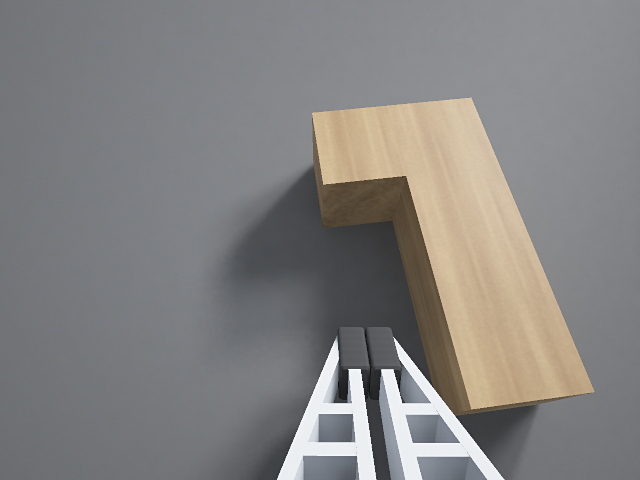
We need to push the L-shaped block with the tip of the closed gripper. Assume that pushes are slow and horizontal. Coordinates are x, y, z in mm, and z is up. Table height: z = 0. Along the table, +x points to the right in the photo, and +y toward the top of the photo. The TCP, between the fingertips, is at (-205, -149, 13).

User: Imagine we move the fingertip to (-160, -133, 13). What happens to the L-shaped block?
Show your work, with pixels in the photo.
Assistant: The push goes from (363, 341) to (536, 279).
In the photo, it goes mostly right.
The center of mass is at (433, 226).
The push's line passes below the center of mass.
Pushing right, below the center of mass, turns it counterclockwise.
Answer: It slides, and turns counterclockwise by about 40° (seen from above).
